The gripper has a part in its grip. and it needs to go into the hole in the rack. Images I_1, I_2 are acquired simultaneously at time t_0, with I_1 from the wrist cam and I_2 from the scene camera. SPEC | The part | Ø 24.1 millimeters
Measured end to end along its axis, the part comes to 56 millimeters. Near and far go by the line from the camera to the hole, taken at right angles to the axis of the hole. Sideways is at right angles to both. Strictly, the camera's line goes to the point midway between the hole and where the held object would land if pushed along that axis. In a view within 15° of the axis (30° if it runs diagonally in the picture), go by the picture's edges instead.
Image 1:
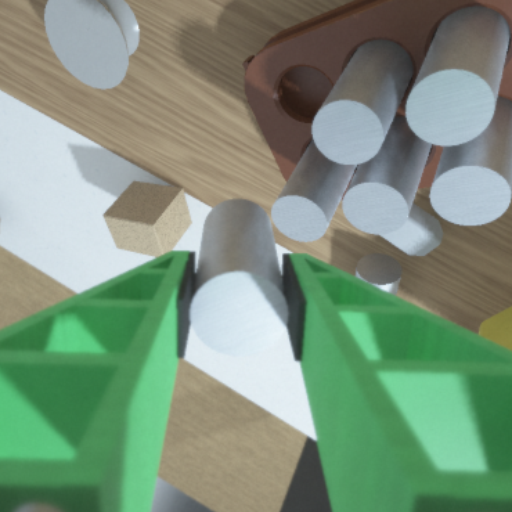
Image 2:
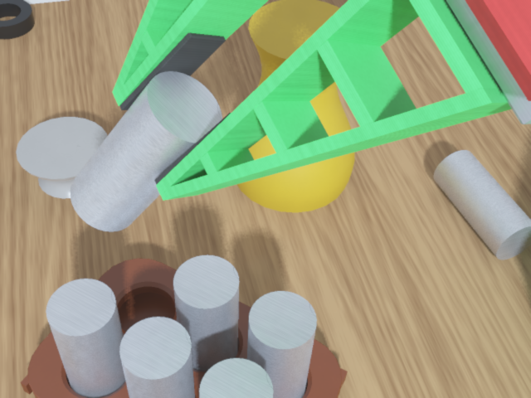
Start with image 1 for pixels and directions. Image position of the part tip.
x=237, y=231
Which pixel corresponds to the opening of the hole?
x=304, y=97
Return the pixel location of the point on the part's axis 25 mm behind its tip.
x=238, y=262
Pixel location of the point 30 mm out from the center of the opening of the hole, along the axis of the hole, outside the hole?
x=279, y=134
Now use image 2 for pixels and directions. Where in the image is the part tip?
x=104, y=199
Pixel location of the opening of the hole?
x=145, y=308
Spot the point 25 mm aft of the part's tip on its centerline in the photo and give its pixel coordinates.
x=137, y=162
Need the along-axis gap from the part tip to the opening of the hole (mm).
77.5
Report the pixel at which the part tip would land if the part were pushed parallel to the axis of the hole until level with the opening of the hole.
x=128, y=323
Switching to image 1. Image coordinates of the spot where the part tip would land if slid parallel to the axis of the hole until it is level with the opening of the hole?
x=309, y=118
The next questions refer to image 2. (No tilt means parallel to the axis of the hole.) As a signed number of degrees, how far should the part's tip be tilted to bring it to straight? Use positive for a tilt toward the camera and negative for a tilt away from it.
+16.8°
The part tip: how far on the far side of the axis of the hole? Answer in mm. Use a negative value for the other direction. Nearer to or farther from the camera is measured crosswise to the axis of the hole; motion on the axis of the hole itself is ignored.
-5.8
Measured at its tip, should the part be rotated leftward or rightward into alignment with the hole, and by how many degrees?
Rightward, 28.7°
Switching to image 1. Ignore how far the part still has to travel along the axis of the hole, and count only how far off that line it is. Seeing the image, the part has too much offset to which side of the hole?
The right
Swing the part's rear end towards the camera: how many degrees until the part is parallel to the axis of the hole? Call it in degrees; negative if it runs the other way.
-31.3
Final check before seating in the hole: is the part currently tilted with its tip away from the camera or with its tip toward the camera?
It is tilted with its tip 31.3° away from the camera.
